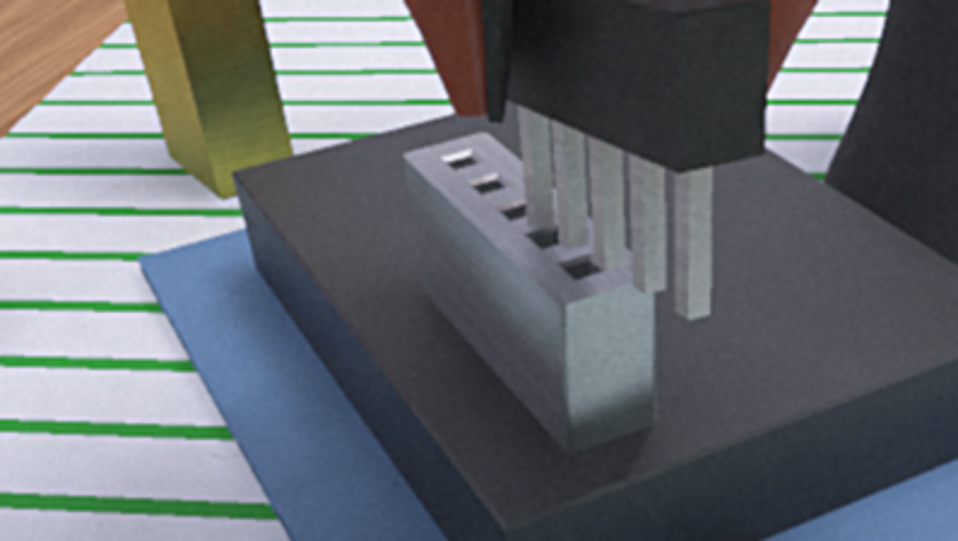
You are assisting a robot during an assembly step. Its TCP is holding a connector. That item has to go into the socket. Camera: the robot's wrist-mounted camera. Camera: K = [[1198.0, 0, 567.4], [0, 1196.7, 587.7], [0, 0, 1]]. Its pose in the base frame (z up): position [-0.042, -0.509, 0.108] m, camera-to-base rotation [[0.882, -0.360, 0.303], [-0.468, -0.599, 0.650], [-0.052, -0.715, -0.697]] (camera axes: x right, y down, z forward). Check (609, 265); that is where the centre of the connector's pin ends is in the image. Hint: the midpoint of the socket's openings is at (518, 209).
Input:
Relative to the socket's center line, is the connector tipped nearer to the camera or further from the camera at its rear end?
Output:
further
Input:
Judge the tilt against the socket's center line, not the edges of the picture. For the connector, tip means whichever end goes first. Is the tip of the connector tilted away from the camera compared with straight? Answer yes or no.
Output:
no
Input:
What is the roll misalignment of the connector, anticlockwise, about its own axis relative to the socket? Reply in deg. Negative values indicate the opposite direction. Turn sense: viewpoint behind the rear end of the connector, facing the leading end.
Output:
0
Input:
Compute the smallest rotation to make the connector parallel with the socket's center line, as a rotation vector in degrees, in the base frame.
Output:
[8, -4, 0]
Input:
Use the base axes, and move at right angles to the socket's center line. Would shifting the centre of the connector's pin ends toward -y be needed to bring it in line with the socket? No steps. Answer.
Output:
no
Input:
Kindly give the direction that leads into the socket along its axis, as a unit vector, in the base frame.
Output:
[0.00, 0.00, -1.00]
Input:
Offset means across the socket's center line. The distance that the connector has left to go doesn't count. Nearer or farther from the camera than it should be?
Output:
nearer
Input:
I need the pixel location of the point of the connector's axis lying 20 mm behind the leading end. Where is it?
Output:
(602, 61)
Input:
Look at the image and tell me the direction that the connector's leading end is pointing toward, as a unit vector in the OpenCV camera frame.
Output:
[0.06, 0.82, 0.57]
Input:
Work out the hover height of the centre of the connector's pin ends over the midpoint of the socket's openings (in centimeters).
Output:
0.27 cm
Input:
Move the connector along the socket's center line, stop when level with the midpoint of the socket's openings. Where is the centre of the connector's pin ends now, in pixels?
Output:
(610, 288)
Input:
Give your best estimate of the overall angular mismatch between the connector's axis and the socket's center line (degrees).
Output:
9 deg
